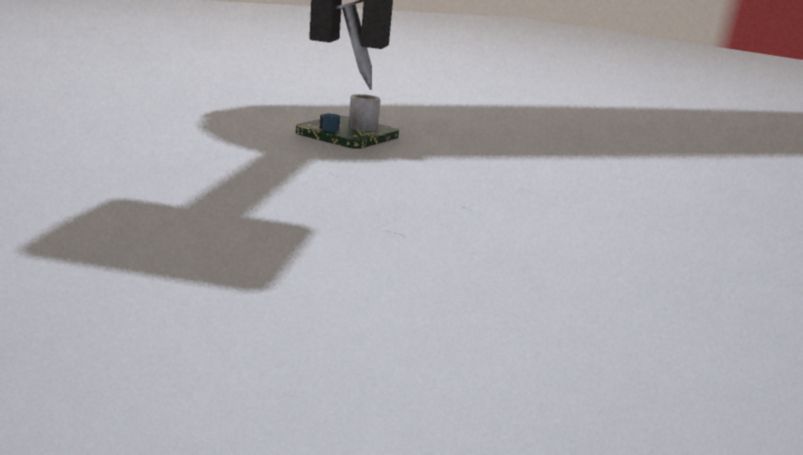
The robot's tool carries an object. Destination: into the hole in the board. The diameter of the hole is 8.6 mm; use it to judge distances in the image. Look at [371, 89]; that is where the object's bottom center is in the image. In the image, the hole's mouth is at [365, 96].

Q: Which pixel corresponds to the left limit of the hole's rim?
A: [355, 95]

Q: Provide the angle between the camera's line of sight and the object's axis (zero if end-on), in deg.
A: 83.2

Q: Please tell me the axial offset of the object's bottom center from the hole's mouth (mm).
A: 2.9

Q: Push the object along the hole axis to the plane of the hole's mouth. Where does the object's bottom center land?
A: [370, 96]

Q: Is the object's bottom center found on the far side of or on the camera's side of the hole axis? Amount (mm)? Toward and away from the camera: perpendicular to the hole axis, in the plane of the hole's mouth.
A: Hard to tell from this view: somewhere between 4.0 mm to the camera's side and 6.0 mm to the far side. I'd look again from closer, or from another side.

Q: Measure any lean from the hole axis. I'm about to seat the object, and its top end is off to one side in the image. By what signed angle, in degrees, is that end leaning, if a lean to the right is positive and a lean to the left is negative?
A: -20.0°

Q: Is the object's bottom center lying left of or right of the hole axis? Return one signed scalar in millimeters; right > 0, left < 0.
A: 2.0

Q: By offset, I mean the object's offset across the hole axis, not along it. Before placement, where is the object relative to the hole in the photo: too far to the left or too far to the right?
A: It's too far to the right.
